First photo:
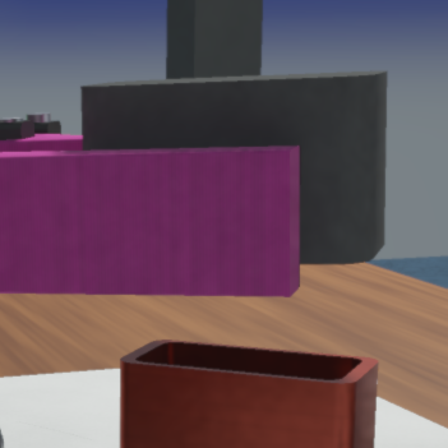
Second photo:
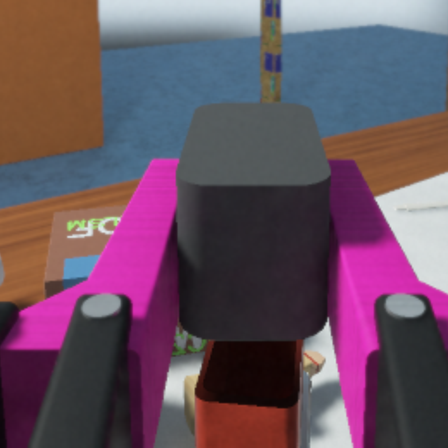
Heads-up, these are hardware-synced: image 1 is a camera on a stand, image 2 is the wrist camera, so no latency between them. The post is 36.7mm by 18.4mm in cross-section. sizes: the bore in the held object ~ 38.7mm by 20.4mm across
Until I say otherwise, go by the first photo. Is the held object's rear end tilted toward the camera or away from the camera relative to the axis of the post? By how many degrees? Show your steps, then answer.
If it were straight, the held object would be seen about 81° from end-on
It's seen about 82° from end-on
Its rear end leans 82 - 81 = 1° away from the camera, so its bottom points toward the camera
Final answer: away, 1°
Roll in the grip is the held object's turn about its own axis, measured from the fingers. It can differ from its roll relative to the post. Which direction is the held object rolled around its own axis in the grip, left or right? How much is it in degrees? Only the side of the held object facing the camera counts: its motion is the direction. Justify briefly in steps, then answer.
Across its bottom, its midline runs from [99, 250] to [379, 253]
Square in the fingers, that would run from [99, 250] to [379, 253]
So it's rolled about 0°
Final answer: 0°
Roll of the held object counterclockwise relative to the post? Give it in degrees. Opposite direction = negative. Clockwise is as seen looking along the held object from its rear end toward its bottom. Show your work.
Across its bottom, its midline runs from [99, 250] to [379, 253]
Matched to the post, that would run from [104, 248] to [376, 255]
So it's rolled about 7° counterclockwise
Final answer: 7
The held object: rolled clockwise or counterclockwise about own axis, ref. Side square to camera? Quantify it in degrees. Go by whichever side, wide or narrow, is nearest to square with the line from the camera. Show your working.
Across its bottom, its midline runs from [99, 250] to [379, 253]
Square to the camera, that would run from [94, 254] to [379, 248]
So it's rolled about 11° clockwise
Final answer: clockwise, 11°
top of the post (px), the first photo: [247, 359]
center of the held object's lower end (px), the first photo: [233, 251]
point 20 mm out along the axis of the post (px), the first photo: [250, 231]
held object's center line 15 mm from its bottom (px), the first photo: [233, 153]
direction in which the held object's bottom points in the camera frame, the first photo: [0.05, 0.98, 0.20]
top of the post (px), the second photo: [256, 337]
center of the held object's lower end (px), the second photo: [253, 266]
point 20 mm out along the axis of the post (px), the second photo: [256, 243]
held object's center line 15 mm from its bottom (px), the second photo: [253, 193]
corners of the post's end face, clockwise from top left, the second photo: [225, 284], [305, 289], [298, 409], [191, 400]
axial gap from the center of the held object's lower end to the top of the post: 16.7 mm
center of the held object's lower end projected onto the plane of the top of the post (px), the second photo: [253, 345]
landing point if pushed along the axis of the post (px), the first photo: [231, 357]
